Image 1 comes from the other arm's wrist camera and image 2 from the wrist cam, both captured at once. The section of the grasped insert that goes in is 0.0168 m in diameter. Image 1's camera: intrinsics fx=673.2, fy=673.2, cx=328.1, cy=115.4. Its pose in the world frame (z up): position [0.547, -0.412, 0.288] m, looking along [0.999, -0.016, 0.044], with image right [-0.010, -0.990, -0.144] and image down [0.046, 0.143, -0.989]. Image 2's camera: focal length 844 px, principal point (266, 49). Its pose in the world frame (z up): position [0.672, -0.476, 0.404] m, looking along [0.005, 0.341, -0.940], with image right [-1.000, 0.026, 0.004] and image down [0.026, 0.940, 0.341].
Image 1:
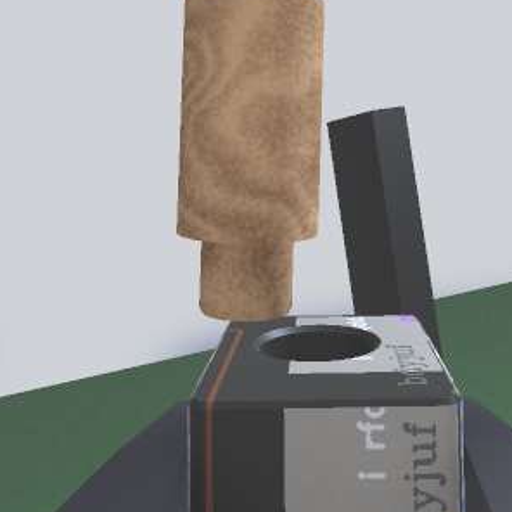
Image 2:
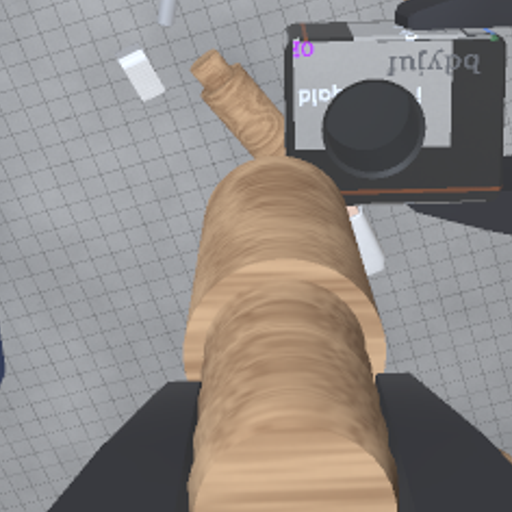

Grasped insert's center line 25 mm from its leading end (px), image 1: (250, 172)
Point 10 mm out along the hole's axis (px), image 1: (316, 276)
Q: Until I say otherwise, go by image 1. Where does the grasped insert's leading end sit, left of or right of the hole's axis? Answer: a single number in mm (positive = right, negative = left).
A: -11.9
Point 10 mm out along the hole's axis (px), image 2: (380, 146)
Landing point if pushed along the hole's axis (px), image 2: (274, 197)
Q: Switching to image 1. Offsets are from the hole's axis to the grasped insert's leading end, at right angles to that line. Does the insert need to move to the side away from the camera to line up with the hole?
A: No
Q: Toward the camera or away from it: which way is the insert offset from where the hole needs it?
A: Away
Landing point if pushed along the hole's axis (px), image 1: (245, 312)
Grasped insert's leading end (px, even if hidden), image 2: (274, 198)
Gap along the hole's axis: 0.5 mm
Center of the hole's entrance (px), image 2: (373, 129)
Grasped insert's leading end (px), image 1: (245, 309)
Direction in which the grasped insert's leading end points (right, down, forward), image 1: [-0.03, 1.00, -0.03]
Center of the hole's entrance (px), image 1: (317, 341)
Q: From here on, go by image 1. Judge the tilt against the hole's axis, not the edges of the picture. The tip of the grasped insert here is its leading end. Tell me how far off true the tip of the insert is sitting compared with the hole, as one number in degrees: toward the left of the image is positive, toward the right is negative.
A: 2°
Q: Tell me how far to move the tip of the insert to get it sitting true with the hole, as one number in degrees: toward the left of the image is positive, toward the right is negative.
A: -2°
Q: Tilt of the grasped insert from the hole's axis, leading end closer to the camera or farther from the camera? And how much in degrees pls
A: 1 deg farther
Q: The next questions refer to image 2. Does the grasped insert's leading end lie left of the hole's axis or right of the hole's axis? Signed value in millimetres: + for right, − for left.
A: -21.0
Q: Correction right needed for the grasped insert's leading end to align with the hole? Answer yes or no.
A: Yes
